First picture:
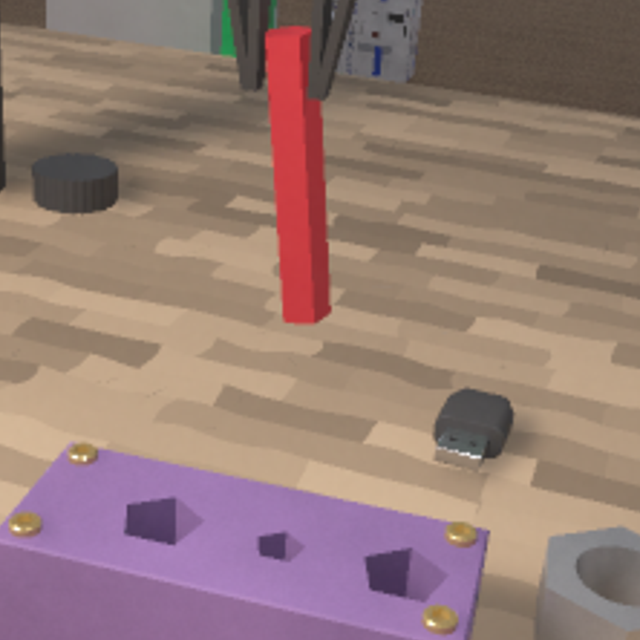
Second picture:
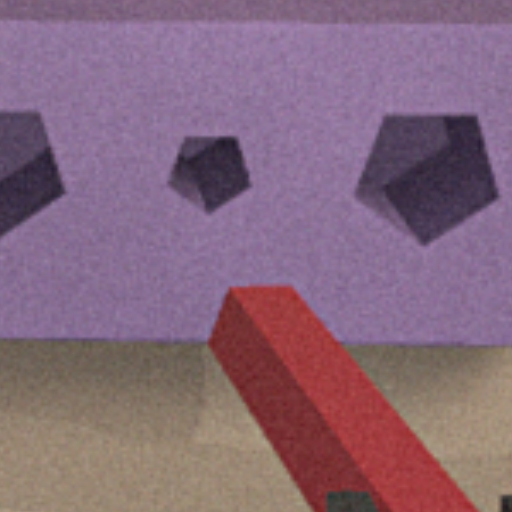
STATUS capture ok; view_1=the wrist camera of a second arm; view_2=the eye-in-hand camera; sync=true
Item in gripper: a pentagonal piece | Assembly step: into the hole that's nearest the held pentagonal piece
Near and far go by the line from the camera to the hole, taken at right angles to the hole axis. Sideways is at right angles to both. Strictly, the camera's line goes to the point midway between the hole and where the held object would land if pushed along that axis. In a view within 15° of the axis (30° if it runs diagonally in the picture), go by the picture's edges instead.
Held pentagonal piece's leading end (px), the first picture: [304, 315]
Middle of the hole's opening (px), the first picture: [279, 546]
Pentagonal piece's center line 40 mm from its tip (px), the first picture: [292, 92]
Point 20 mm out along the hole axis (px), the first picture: [286, 461]
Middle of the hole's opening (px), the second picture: [209, 172]
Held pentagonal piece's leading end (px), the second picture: [258, 327]
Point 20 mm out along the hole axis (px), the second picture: [230, 225]
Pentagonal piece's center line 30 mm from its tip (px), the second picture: [369, 480]
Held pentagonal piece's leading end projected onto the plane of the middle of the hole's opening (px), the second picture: [197, 164]
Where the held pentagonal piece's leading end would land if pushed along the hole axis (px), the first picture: [285, 550]
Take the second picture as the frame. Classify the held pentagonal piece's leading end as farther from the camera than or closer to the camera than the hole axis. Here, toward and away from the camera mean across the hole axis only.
Closer
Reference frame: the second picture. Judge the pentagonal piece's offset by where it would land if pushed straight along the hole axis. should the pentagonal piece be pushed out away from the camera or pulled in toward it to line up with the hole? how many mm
pushed out away from the camera, 1 mm
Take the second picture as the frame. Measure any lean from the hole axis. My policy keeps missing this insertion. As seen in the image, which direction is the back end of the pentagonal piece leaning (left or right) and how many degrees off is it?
Right, 7 degrees
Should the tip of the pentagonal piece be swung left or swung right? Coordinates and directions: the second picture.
It should be swung right.
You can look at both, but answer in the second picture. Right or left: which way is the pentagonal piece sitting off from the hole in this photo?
left
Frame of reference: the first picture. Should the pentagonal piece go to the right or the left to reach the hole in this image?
The left
